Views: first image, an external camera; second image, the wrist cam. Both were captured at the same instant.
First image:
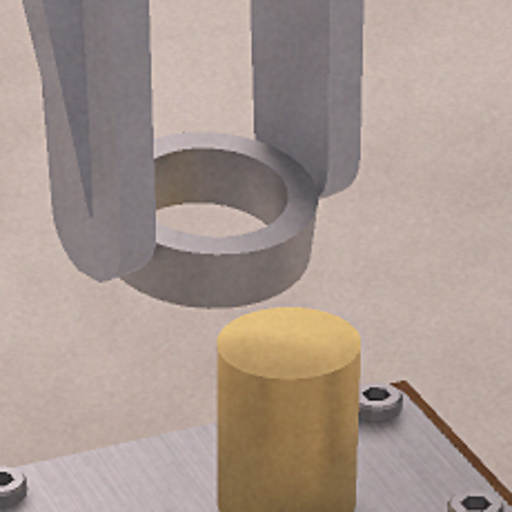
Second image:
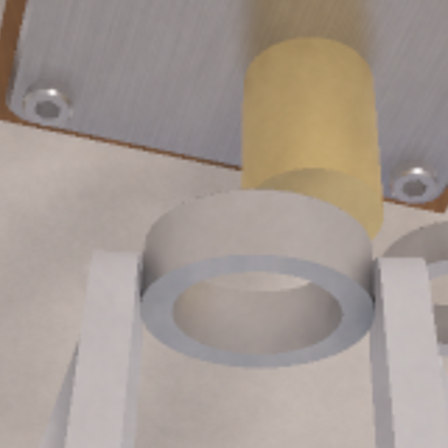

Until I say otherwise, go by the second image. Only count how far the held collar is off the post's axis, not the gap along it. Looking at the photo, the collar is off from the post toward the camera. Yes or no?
Yes
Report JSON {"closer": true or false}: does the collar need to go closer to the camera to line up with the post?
{"closer": false}
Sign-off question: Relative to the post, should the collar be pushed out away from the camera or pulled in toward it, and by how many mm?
Out away from the camera, 7.9 mm
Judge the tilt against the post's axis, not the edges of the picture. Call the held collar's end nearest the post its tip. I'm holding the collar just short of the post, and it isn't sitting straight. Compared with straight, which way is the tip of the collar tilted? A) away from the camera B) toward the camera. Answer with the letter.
B
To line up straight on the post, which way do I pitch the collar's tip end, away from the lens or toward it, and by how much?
Away from the lens, 9°
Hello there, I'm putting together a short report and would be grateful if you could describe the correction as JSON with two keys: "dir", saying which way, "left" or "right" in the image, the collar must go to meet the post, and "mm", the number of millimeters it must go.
{"dir": "right", "mm": 6.0}
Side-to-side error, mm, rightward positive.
-6.0 mm
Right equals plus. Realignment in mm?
6.0 mm
